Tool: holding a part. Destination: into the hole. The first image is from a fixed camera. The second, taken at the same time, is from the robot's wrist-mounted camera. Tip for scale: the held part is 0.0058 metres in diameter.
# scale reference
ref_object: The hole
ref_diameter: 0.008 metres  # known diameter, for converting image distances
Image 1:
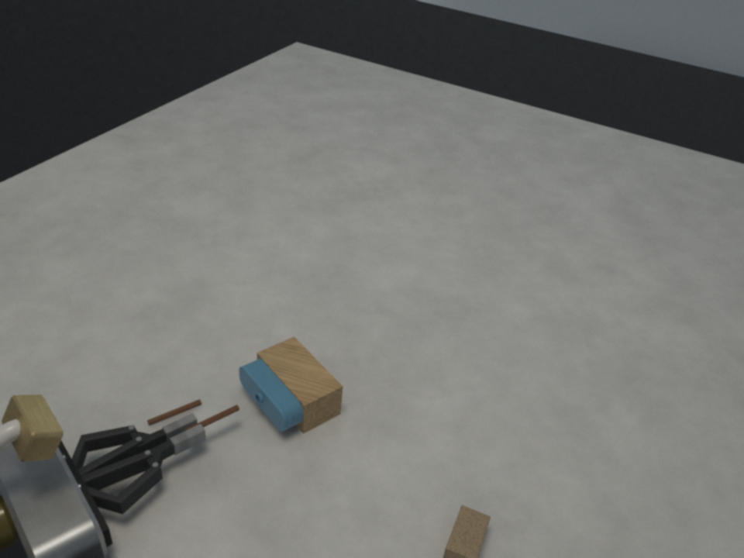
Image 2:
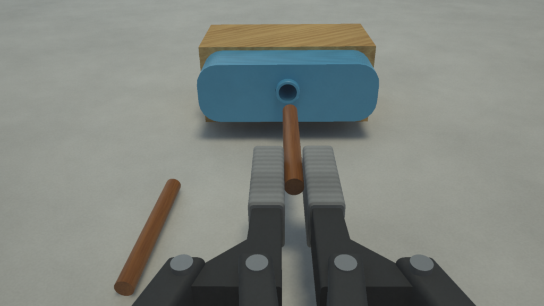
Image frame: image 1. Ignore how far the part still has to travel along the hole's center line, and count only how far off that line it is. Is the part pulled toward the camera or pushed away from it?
pulled

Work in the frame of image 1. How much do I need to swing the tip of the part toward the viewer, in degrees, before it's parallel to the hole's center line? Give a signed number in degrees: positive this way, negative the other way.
0

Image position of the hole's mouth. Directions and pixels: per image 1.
(257, 398)

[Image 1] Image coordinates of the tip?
(237, 407)

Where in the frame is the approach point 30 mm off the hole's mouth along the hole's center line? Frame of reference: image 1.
(229, 411)

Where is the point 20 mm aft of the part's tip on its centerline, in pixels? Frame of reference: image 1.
(218, 416)

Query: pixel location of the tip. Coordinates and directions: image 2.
(289, 111)

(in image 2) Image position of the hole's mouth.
(287, 92)

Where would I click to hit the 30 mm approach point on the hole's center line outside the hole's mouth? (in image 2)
(289, 123)

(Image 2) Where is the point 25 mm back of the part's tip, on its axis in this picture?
(291, 141)

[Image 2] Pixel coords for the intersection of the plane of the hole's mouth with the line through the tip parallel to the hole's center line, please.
(288, 90)

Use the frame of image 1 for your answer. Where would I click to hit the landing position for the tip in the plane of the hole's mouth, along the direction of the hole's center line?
(258, 397)
